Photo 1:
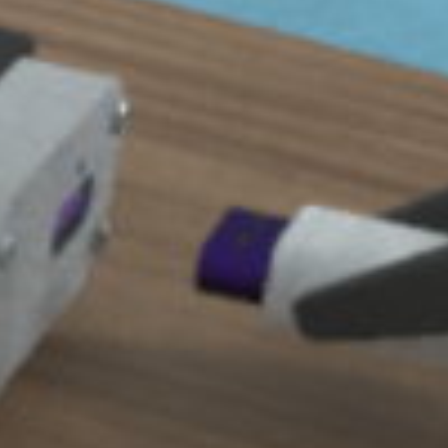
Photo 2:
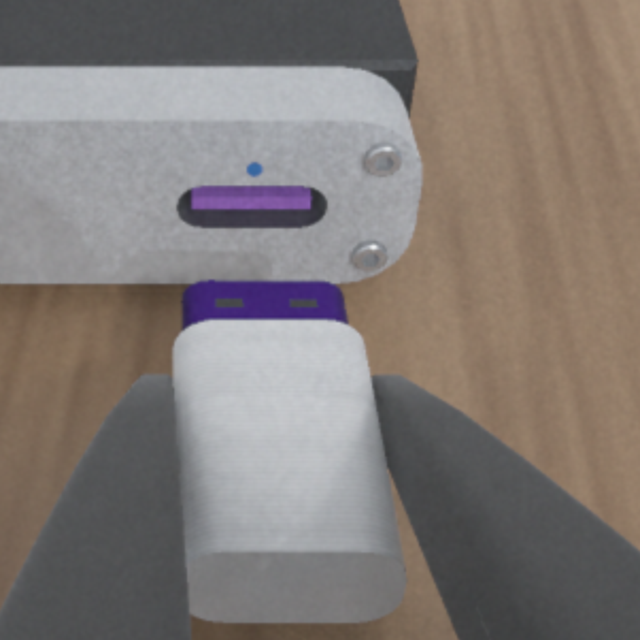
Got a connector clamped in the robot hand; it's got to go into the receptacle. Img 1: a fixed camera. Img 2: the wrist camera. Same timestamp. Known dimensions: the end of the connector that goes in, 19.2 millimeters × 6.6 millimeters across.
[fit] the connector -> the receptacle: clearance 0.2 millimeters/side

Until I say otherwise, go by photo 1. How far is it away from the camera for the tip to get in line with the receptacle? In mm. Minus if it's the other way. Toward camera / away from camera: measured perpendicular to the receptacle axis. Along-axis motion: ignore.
0

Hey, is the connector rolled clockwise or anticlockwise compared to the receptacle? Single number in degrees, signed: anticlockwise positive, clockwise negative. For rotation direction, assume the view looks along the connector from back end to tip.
0.0
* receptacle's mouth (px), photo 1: (72, 216)
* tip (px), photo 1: (213, 248)
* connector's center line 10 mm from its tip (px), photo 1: (294, 266)
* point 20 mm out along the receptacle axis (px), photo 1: (233, 253)
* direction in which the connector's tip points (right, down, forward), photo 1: [-0.94, -0.21, 0.26]
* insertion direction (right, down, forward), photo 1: [-0.94, -0.21, 0.25]
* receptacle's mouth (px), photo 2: (251, 207)
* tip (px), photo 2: (262, 299)
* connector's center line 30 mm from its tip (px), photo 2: (283, 508)
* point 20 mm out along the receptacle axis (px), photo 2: (263, 315)
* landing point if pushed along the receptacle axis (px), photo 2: (252, 206)
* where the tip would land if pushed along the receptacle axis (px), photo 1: (72, 215)
